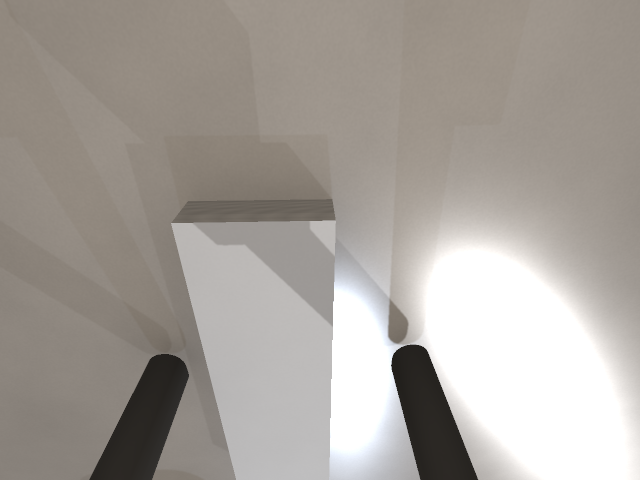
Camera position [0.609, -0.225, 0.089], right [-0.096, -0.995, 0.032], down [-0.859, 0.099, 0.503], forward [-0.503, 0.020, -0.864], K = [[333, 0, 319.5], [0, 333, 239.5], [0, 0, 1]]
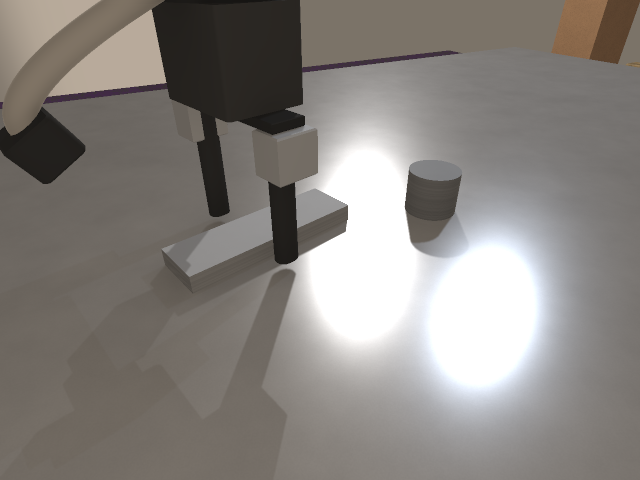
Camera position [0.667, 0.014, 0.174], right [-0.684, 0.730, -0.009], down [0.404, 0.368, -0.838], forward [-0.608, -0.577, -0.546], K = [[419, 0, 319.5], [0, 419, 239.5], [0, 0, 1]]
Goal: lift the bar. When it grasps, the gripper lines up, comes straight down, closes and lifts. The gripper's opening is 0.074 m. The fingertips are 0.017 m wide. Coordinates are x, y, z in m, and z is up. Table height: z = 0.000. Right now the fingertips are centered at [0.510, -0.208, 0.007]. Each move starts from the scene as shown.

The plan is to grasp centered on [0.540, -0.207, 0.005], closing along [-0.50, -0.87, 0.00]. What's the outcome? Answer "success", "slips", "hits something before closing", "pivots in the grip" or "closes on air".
slips

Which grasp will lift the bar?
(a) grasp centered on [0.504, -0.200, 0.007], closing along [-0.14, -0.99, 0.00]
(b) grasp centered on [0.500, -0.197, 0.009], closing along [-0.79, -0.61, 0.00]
(a)

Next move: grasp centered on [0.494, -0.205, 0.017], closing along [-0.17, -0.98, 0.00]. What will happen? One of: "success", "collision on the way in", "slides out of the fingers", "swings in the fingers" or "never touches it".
never touches it

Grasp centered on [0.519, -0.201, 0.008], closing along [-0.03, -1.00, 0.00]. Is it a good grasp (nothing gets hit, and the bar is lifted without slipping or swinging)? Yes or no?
Yes

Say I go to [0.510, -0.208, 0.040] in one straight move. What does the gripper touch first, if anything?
Nothing

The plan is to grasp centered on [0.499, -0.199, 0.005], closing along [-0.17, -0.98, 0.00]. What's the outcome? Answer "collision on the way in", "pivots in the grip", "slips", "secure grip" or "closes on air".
secure grip
